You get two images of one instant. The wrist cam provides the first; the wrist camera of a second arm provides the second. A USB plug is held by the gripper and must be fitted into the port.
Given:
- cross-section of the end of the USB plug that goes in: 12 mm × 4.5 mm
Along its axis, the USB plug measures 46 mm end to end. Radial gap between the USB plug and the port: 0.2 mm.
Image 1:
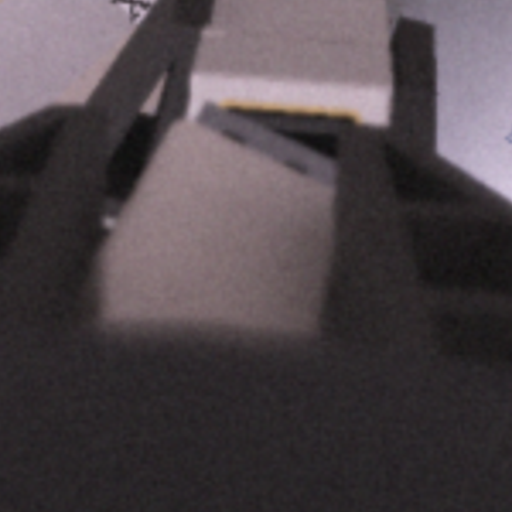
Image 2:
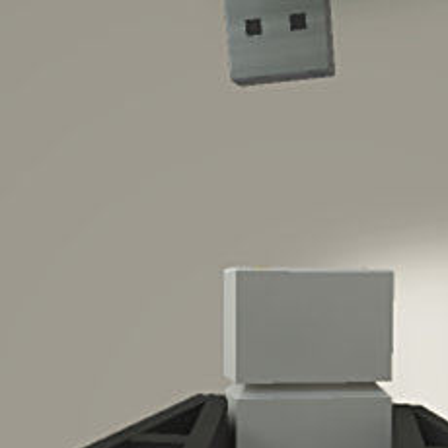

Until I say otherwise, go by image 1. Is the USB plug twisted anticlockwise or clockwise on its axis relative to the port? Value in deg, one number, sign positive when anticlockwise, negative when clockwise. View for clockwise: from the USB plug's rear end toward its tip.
-21

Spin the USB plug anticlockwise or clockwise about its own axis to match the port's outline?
anticlockwise

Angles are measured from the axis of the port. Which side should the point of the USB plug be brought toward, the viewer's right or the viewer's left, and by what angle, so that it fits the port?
The viewer's left, 5°

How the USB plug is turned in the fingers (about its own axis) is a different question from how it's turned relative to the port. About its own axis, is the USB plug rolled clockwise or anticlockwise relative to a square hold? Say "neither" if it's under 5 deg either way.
clockwise

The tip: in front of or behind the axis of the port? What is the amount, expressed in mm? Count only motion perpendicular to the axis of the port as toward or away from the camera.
in front, 5.3 mm

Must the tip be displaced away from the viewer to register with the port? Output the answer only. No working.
yes

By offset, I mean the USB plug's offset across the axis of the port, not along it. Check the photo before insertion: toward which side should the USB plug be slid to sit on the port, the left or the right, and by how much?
The right, 2.0 mm

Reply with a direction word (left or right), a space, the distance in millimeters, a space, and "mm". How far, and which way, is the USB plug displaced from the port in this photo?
left 2.0 mm

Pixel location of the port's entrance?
x=287, y=135

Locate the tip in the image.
x=261, y=155

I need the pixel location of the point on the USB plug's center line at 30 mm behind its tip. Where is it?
x=204, y=295

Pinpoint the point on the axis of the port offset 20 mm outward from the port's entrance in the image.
x=280, y=210

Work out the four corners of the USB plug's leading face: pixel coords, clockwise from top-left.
x=206, y=97, x=341, y=164, x=316, y=211, x=183, y=145

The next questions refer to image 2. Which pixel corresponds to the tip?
x=283, y=79

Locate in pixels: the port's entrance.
x=306, y=268

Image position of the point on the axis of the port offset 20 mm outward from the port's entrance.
x=307, y=91

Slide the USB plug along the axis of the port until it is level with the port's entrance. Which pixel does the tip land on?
x=283, y=268

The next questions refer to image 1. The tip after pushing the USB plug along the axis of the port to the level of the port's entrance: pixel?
x=272, y=77

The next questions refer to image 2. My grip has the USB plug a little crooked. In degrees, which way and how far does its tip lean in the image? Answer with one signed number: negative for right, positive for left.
-5°

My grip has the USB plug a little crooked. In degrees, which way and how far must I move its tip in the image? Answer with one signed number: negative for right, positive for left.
5°

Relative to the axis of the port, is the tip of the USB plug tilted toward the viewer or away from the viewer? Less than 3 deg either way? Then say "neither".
neither
